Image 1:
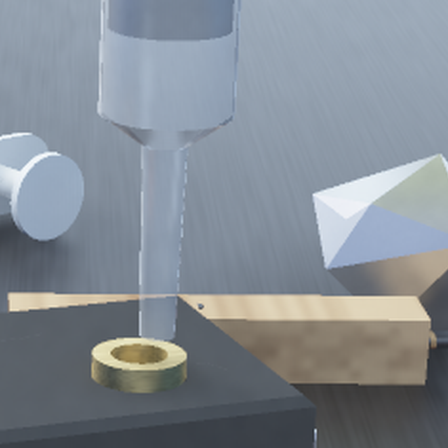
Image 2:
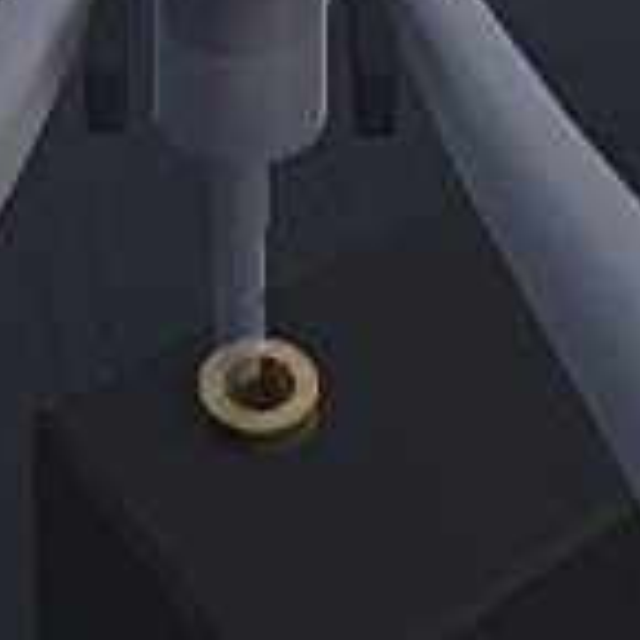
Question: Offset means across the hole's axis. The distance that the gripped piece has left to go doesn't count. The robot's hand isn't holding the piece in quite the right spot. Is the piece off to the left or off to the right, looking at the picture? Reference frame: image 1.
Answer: It's off to the right.

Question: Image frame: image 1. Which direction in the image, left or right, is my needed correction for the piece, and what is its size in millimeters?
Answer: Left, 2 mm

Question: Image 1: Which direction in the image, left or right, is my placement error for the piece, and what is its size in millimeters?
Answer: Right, 2 mm
